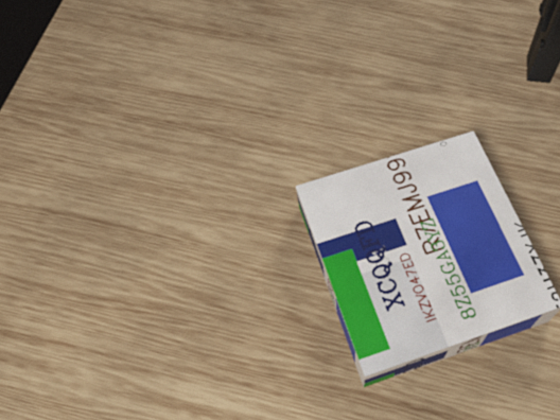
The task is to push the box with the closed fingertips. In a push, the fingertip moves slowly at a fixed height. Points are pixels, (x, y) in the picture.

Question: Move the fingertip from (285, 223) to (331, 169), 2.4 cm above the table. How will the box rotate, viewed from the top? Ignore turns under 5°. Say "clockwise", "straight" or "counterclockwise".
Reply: clockwise
